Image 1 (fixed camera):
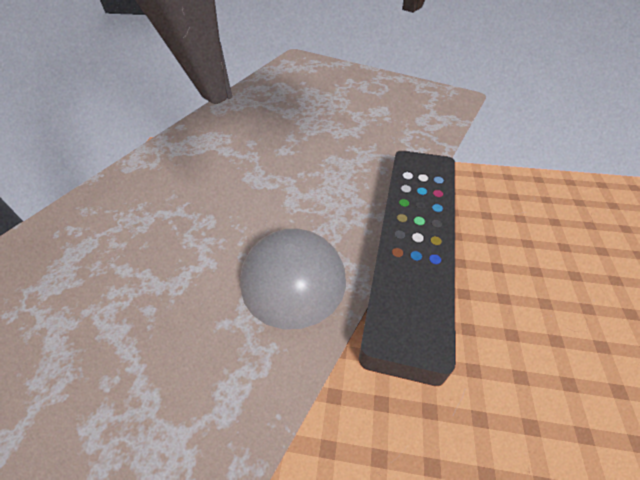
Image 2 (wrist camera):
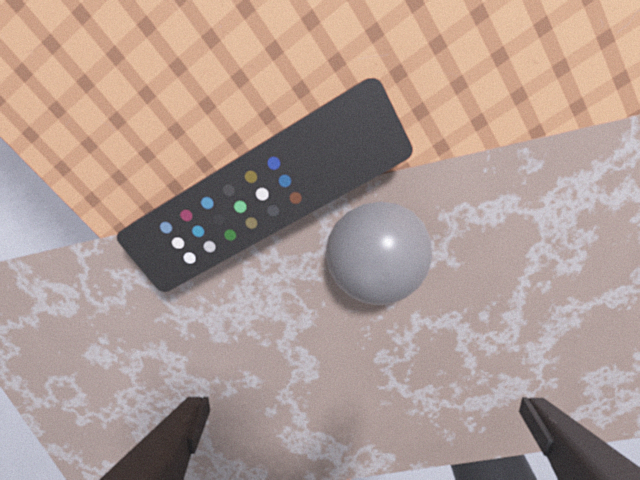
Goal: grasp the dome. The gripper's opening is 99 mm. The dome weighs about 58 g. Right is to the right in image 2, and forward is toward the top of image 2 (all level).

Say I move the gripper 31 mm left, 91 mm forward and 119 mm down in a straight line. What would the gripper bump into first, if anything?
Nothing
